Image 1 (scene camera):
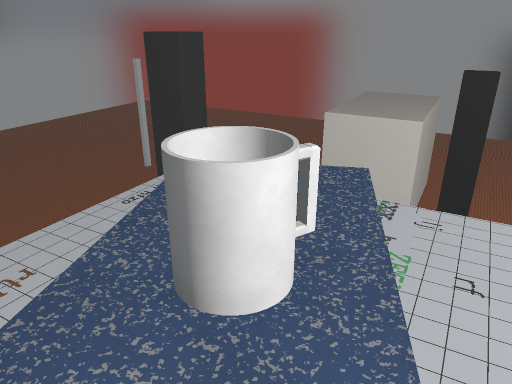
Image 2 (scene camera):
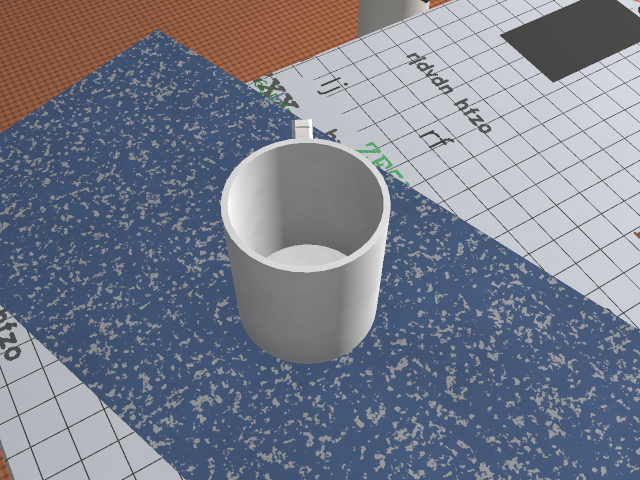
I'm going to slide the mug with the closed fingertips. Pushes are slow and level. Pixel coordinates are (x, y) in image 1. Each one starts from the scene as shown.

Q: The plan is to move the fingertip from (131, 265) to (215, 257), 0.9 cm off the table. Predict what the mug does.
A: It slides, and turns clockwise by about 15° (seen from above).

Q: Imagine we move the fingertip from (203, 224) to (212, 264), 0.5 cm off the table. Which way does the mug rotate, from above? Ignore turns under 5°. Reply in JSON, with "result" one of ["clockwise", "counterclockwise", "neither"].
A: {"result": "counterclockwise"}

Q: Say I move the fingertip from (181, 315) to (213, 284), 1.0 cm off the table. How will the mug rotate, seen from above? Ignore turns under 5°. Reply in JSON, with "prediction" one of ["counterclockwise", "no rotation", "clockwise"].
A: {"prediction": "no rotation"}

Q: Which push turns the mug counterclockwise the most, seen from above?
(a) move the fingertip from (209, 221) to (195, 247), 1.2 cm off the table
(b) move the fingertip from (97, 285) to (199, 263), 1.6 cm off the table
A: (a)
